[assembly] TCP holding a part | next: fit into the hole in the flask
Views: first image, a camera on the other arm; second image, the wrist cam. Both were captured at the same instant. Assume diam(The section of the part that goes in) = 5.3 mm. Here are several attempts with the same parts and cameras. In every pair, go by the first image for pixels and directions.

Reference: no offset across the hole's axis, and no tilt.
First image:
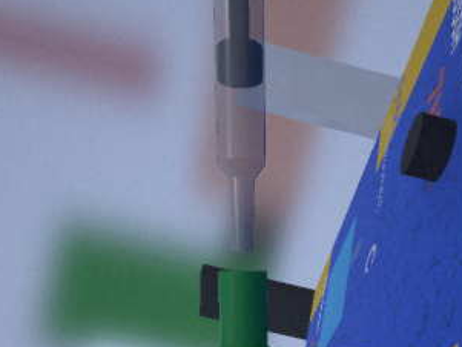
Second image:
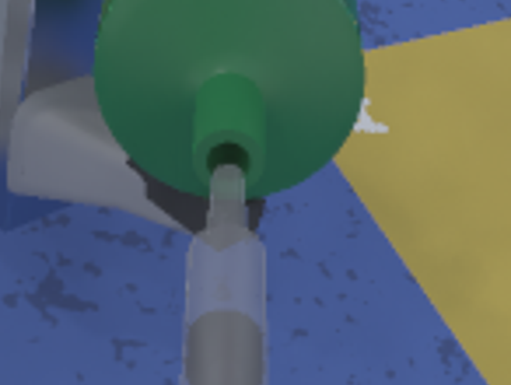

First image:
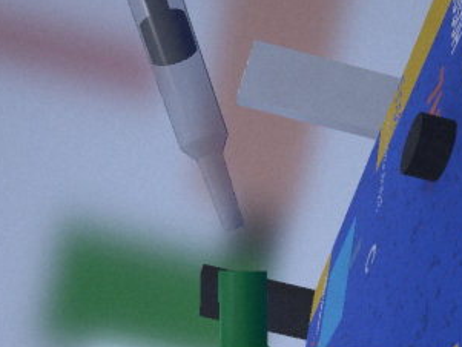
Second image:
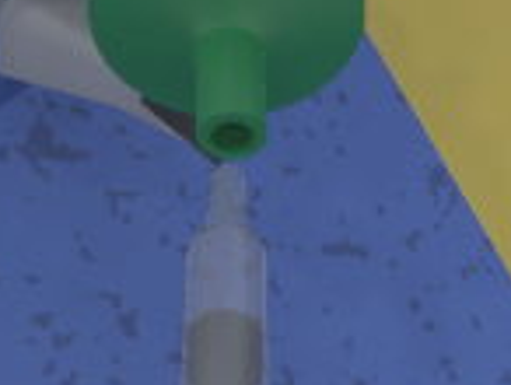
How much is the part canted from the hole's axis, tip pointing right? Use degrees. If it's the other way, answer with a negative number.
18

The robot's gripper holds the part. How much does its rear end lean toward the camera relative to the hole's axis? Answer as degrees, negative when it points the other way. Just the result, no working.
5

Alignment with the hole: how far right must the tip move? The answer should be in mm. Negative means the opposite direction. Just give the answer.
1.5
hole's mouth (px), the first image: (242, 271)

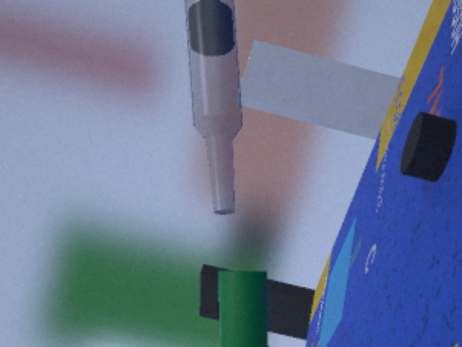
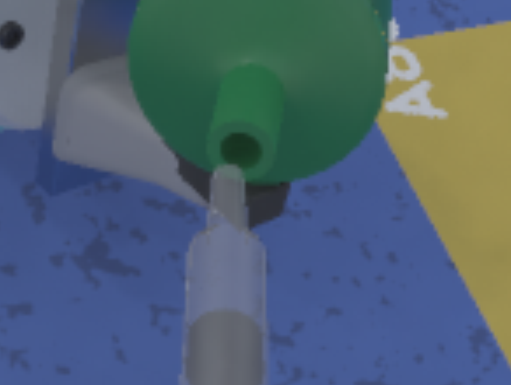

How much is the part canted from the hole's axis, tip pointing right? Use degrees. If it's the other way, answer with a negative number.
3

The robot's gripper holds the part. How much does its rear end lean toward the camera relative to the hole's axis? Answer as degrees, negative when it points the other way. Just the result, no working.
-6

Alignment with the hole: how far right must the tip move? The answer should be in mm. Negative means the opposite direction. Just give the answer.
3.5
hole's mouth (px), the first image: (242, 271)

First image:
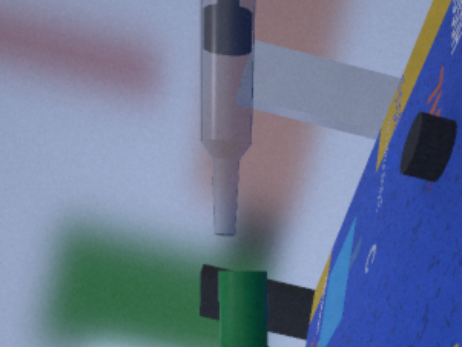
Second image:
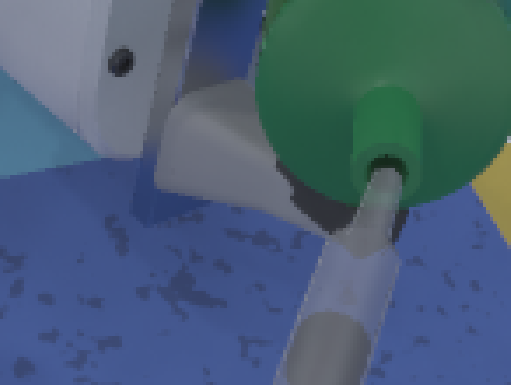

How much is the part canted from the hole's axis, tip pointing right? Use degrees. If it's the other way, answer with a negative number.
-2

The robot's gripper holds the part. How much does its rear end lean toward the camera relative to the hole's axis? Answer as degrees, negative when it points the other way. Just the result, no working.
10

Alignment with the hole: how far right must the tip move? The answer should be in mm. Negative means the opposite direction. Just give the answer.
3.6
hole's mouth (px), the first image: (242, 271)

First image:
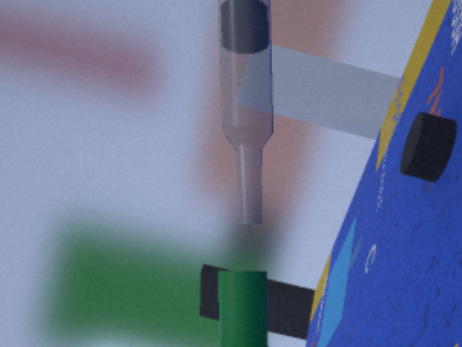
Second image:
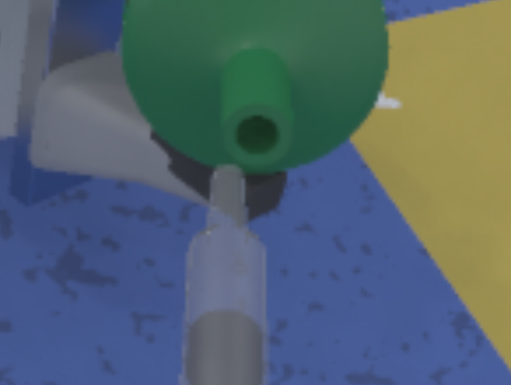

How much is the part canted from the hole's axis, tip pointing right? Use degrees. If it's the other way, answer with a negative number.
1

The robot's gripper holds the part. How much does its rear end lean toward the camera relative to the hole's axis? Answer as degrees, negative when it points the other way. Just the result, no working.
0

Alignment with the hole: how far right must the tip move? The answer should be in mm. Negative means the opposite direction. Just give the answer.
-1.7
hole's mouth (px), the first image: (242, 271)

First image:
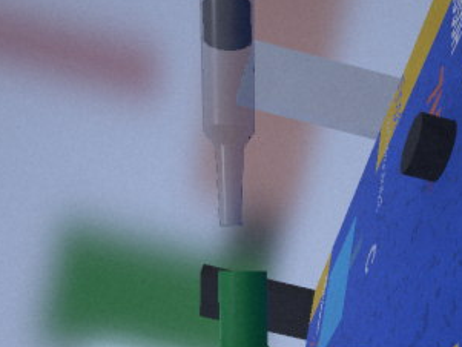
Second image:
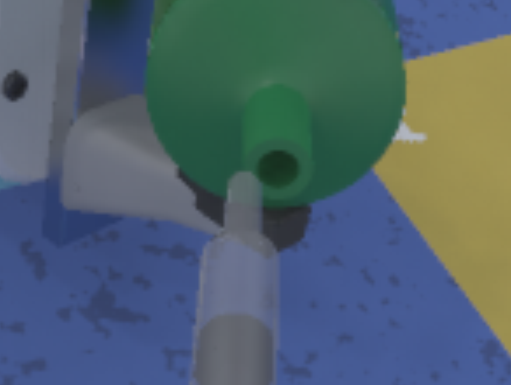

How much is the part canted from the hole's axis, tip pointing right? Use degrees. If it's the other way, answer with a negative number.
0

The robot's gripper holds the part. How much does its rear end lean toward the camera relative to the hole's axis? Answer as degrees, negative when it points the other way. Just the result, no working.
1

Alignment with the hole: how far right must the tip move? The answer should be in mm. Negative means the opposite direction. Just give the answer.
2.3
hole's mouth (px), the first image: (242, 271)
